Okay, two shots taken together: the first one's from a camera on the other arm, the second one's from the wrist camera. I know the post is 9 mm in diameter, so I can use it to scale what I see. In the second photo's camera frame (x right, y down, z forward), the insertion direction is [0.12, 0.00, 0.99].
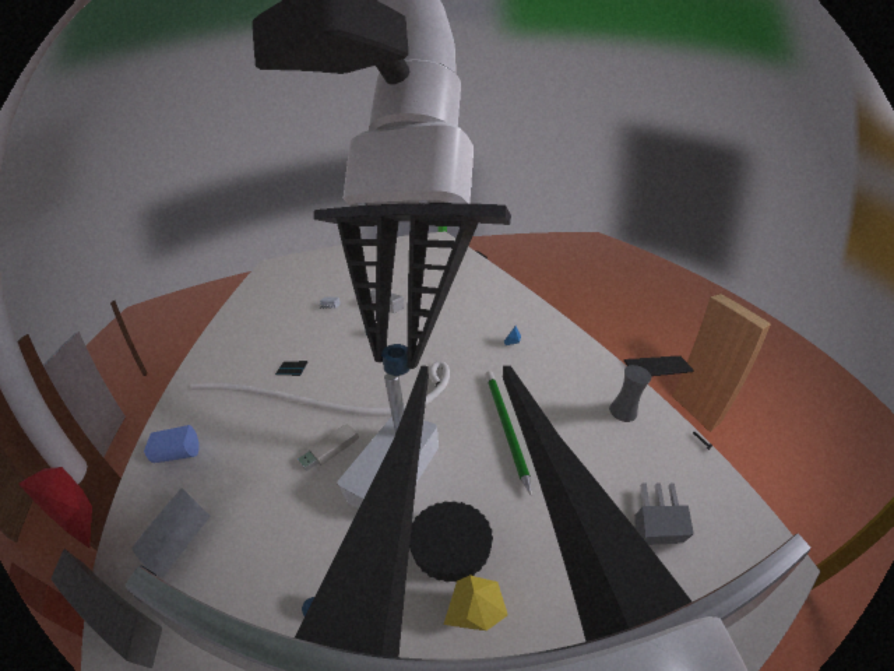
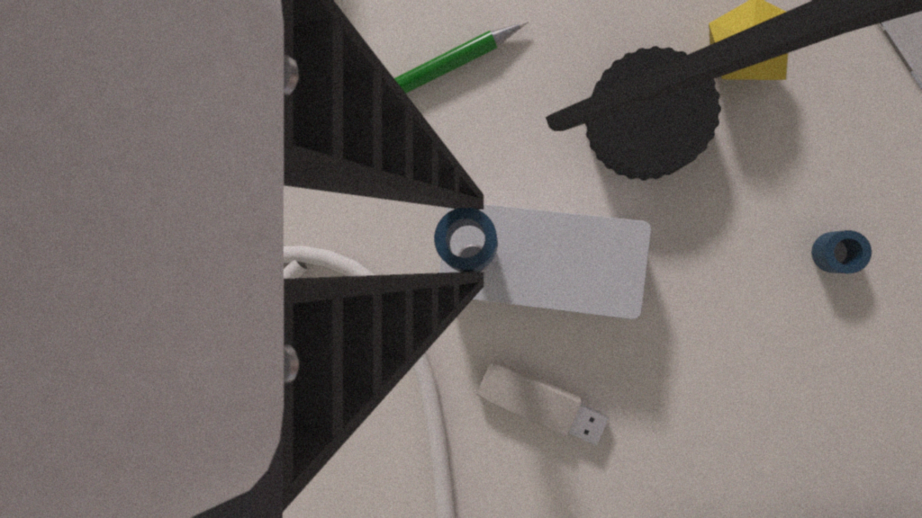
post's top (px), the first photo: (391, 375)
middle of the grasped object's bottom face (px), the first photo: (397, 367)
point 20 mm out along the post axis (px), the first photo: (386, 347)
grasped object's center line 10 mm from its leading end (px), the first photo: (396, 353)
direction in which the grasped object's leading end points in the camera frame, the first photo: [-0.06, 0.82, 0.57]
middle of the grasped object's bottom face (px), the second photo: (468, 243)
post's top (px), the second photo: (472, 260)
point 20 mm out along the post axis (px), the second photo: (464, 260)
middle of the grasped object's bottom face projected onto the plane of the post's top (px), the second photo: (471, 244)
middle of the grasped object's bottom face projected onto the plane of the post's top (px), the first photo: (398, 376)
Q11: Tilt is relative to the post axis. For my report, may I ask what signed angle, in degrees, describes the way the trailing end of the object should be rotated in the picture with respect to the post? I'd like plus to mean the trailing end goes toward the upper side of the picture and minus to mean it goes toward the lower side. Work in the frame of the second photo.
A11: -6°
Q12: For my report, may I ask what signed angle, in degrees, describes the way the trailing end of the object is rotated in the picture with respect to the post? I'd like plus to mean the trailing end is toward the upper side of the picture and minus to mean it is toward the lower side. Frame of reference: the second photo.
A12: +6°
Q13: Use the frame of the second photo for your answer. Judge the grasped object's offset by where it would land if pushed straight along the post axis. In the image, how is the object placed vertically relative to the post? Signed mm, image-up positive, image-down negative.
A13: +4.4 mm
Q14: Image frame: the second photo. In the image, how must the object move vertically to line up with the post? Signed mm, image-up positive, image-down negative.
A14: -4.4 mm
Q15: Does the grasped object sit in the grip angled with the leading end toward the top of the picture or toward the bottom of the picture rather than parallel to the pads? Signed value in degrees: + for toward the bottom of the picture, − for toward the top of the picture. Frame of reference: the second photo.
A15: 6
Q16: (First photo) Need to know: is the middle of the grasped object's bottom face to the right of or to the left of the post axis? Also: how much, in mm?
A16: right, 4.0 mm
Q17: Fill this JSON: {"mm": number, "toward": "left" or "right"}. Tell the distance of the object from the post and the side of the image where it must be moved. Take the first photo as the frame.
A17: {"mm": 4.0, "toward": "left"}
